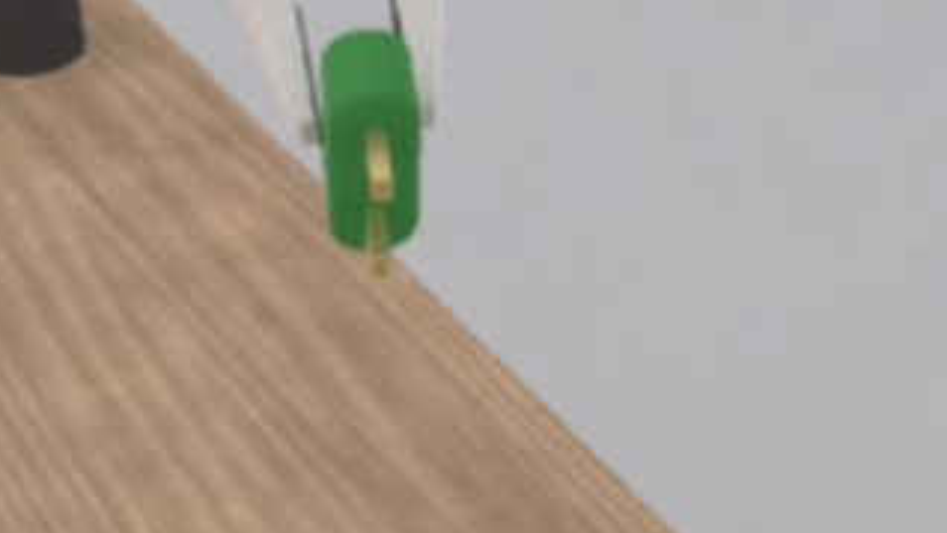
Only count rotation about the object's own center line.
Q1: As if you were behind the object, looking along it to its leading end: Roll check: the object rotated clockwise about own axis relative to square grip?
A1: no
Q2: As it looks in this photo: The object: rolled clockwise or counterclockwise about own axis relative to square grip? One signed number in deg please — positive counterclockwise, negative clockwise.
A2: -5
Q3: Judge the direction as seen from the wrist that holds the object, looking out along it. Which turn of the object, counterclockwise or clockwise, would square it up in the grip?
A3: clockwise
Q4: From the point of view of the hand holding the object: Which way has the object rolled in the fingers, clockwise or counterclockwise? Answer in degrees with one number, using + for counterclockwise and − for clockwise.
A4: 5
